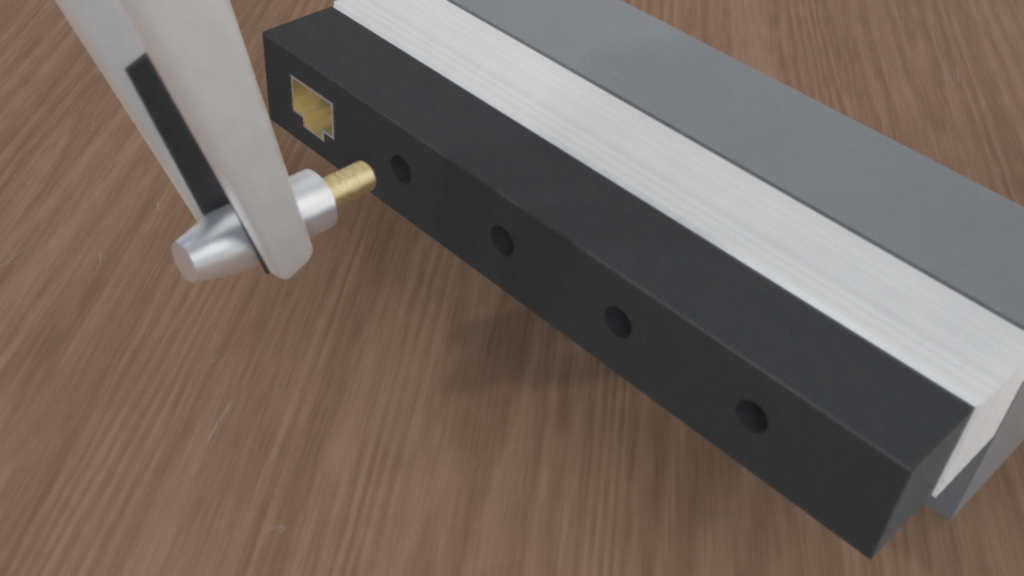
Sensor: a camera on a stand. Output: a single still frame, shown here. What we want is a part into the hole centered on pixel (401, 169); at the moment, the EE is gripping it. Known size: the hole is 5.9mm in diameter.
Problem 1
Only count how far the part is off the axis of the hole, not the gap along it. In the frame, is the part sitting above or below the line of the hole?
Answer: Above
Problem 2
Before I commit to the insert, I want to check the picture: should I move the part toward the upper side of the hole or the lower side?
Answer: Move it toward the lower side in the picture.
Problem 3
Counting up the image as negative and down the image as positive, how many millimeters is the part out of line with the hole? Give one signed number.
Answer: -2 mm
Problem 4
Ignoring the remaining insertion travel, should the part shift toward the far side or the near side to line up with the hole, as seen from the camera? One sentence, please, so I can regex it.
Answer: It should shift toward the far side.
